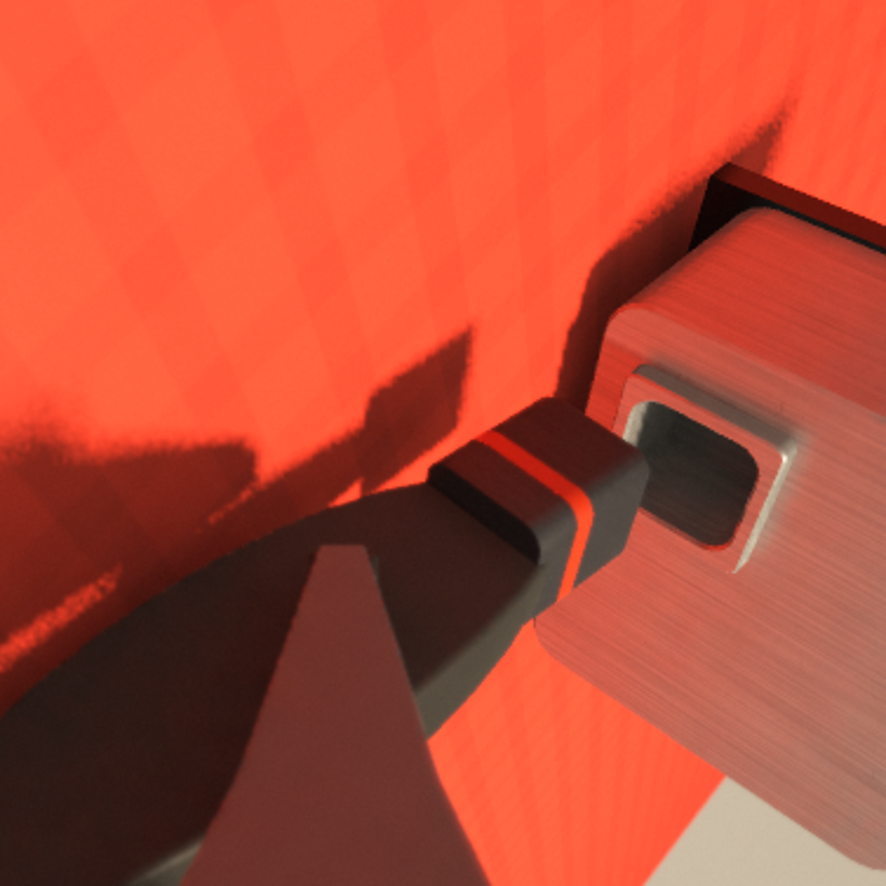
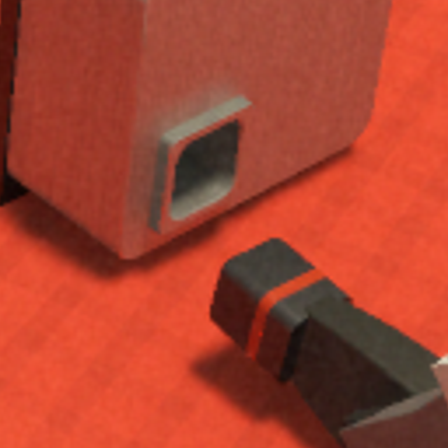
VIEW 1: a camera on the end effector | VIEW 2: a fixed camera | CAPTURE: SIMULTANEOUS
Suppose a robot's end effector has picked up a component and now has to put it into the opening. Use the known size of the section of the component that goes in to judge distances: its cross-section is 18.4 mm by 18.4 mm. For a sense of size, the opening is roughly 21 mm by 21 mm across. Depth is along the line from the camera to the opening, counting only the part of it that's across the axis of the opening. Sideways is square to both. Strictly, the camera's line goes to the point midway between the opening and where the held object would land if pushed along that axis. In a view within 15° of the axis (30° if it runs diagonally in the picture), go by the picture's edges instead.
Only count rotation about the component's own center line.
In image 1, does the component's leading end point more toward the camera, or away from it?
away

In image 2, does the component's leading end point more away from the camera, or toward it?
away
